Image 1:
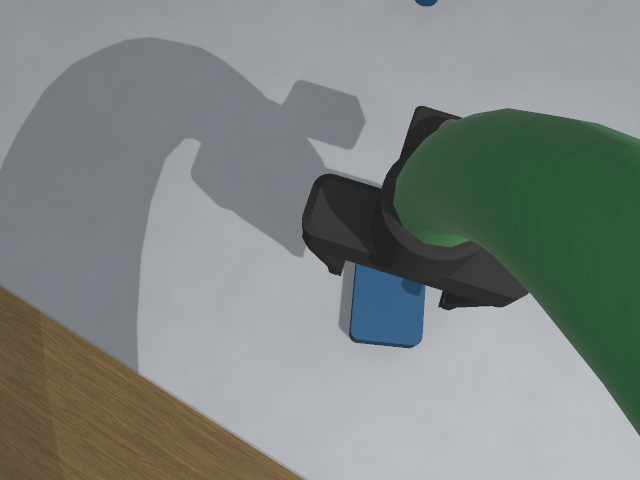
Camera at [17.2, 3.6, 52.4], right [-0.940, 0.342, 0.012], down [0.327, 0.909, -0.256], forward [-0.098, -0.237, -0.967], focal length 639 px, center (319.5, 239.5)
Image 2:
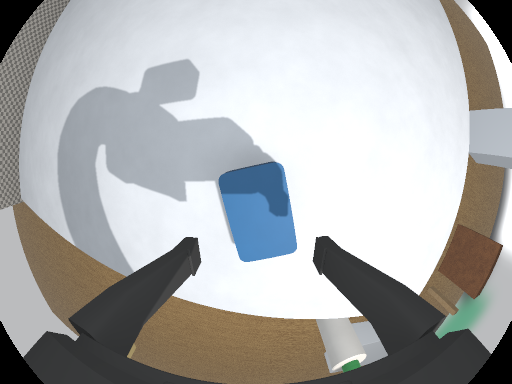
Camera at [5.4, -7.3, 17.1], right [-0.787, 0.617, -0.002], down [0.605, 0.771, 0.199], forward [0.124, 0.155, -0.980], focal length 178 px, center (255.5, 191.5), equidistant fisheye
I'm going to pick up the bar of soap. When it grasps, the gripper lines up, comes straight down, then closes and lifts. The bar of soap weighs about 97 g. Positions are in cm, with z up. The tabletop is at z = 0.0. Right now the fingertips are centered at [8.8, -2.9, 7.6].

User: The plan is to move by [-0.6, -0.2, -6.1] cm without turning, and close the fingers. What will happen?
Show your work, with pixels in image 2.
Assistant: Open fingertips: [221, 213] and [298, 212]
Their height above the table: 1.5 cm
Way in: clear.
The fingers overlap it by 1.0 cm from their tips.
Width at the pads: 6.0 cm
Once gripped, the pads press on it about 10° from head-on.
Weight: about 97 g
Center of mass: [259, 212], 0.0 cm horizontally from the middle of where it's gripped
The pads can hold that.
Answer: It's held firmly, and lifts cleanly.

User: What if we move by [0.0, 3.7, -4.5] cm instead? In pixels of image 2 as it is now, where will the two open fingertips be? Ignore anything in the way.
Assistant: [242, 253] and [319, 251]

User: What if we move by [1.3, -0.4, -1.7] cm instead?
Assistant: [191, 243] and [290, 244]

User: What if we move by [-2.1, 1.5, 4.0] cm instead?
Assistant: [233, 296] and [382, 279]

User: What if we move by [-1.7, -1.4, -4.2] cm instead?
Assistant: [217, 200] and [306, 200]
